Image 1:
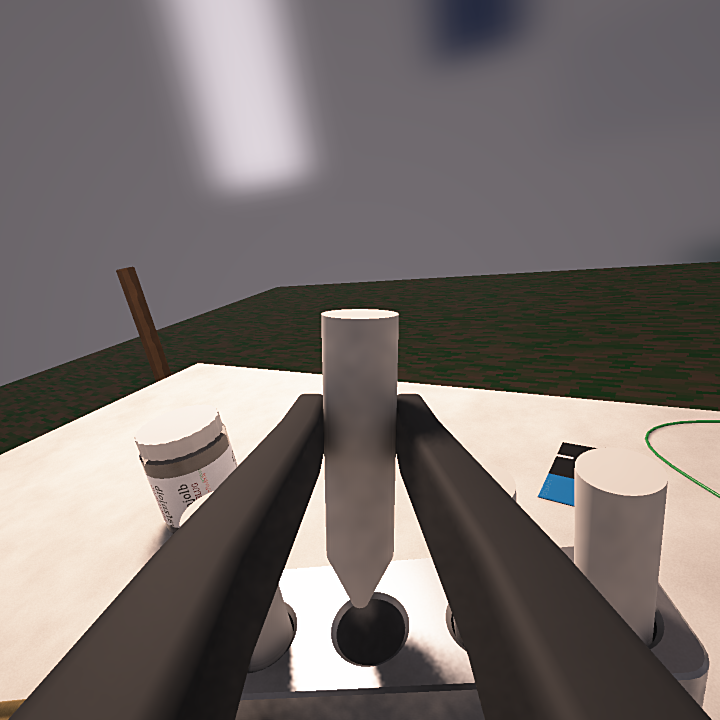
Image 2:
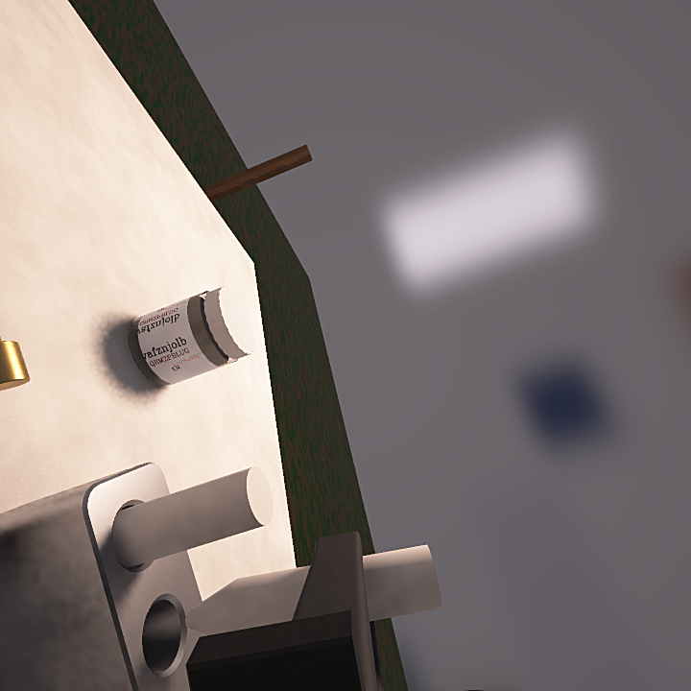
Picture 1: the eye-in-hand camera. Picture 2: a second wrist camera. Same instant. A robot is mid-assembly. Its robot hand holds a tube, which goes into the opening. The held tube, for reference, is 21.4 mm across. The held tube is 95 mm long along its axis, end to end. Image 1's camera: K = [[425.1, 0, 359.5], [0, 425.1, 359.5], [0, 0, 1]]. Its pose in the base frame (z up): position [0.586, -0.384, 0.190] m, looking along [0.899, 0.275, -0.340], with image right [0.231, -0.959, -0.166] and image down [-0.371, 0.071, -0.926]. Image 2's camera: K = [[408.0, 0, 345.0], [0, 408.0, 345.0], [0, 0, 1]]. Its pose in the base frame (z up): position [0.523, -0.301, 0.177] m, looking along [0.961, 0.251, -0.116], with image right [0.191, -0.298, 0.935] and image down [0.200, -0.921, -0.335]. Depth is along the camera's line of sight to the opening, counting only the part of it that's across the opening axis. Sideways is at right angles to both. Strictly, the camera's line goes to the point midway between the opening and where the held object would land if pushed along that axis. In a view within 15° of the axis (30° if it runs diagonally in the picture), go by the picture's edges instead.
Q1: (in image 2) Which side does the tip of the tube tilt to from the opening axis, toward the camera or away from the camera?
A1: toward
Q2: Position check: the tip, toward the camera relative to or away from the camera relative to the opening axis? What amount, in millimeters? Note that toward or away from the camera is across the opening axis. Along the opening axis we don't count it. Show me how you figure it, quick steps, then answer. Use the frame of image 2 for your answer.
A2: Image 2: tip at [188, 619], opening at [166, 633]
Image 1: tip at [360, 601], opening at [369, 626]
Let g be the gap along the axis, d the offset away from image 2's camera, and s the offset downward in image 2
s ≈ -2.5 mm
In image 2 it looks 7.8 mm out along the axis: 0.81 g + 0.59 d = 7.8
In image 1 it looks -1.4 mm across the axis (right is positive): 0.62 d + 0.79 s = -1.4
Solving: g = 9.0 mm, d = 0.9 mm
Answer: away, 0.9 mm
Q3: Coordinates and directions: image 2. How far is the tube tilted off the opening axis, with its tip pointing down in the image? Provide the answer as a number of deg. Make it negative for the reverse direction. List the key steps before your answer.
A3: Tip at [188, 619]
50 mm back along its center line: [317, 596]
If it were straight, that would be at [309, 584]
The difference has a component of 13.9 px down in the image
At about 3.07 px/mm, that's 13.9 / 3.07 = 4.5 mm
Its rear end leans asin(4.5 / 50) = 5° that way, so its tip points up in the image
Answer: -5
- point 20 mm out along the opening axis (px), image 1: [359, 580]
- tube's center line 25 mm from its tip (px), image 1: [360, 535]
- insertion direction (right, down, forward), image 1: [0.17, 0.93, 0.34]
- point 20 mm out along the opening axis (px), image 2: [213, 619]
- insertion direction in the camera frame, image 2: [-0.94, 0.33, 0.12]
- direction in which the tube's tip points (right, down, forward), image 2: [-0.98, 0.18, 0.00]
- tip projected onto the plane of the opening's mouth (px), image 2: [167, 625]
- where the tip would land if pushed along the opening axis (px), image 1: [364, 621]
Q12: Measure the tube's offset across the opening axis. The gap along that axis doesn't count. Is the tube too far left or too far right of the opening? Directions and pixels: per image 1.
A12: left
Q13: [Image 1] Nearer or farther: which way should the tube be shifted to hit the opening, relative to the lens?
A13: Nearer
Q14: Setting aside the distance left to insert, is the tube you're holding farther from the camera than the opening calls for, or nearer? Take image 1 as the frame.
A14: Farther
